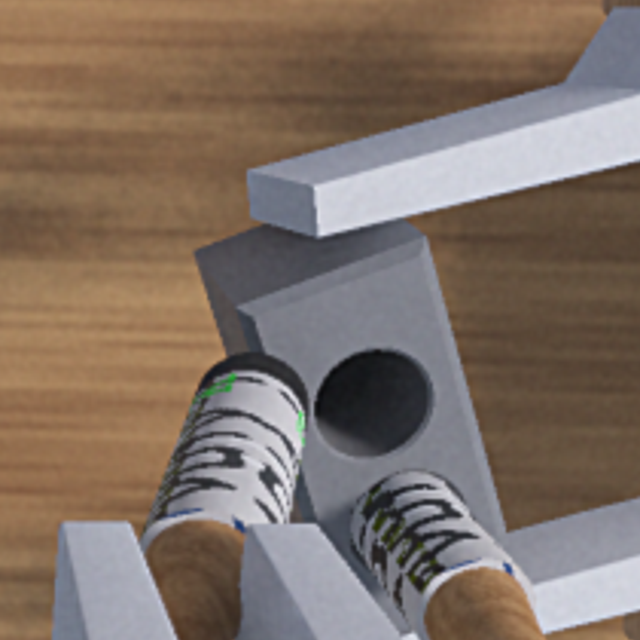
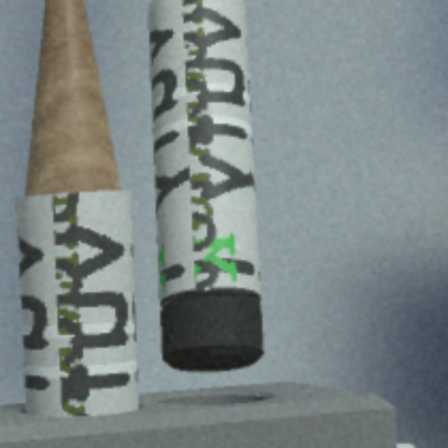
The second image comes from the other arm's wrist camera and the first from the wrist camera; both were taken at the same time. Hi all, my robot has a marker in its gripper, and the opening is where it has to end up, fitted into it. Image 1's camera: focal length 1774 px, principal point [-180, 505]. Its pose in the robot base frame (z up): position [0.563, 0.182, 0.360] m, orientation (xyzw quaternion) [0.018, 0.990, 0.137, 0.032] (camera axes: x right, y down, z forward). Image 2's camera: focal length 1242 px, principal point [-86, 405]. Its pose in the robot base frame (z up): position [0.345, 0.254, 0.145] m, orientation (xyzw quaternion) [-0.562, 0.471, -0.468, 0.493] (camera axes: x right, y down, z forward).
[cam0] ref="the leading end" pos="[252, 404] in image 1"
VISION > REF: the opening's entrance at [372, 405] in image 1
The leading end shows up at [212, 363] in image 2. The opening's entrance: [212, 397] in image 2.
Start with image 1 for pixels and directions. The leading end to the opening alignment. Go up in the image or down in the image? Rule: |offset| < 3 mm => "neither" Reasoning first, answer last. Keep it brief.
Leading end at [252, 404], opening at [372, 405]
Gap along the axis ≈ 3.0 mm
Pushed straight in, it lands at [246, 396]
Its miss has a component of 9.5 px up in the image
Scale that way ≈ 7.54 px/mm
Offset = 9.5 / 7.54 = 1.3 mm
=> neither

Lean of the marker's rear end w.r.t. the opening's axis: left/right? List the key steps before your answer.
Leading end at [252, 404]
50 mm back along its center line: [207, 557]
If it were straight, that would be at [363, 569]
The difference has a component of 150.5 px left
At about 10.02 px/mm, that's 150.5 / 10.02 = 15.0 mm
Its rear end leans asin(15.0 / 50) = 17° that way, so its leading end points right
=> Left

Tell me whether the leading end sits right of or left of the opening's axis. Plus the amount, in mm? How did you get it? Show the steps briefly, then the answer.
Leading end at [252, 404], opening at [372, 405]
Gap along the axis ≈ 3.0 mm
Pushed straight in, it lands at [246, 396]
Its miss has a component of 126.5 px left
Scale that way ≈ 7.88 px/mm
Offset = 126.5 / 7.88 = 16.1 mm
=> Left, 16.1 mm
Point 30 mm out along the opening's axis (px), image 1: [448, 494]
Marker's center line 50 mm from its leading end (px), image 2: [197, 34]
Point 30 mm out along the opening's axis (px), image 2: [205, 160]
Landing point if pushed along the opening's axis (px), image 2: [213, 384]
